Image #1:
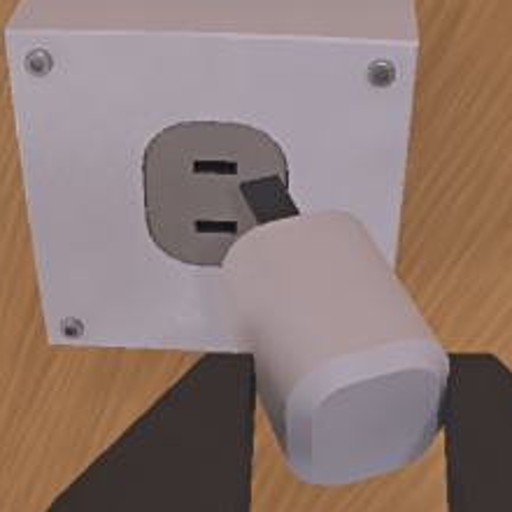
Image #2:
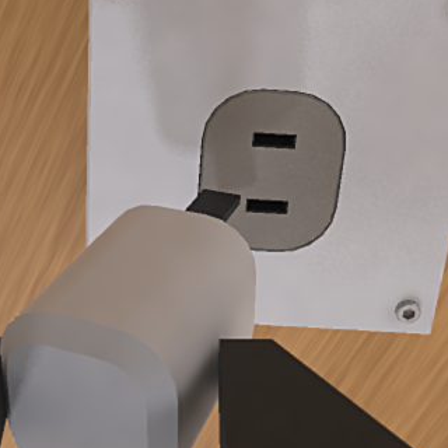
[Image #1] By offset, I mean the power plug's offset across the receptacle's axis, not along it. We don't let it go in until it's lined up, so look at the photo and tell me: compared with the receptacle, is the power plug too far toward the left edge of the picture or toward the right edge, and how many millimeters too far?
Toward the right edge, 7.8 mm

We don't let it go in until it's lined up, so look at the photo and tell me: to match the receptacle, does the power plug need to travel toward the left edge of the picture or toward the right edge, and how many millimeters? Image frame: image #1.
Toward the left edge, 7.8 mm

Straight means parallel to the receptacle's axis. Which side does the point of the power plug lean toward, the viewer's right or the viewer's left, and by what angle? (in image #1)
The viewer's left, 20.6°

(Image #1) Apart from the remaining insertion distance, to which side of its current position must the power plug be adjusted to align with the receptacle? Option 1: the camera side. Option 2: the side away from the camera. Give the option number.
2

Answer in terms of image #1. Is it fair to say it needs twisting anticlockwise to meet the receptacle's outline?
No
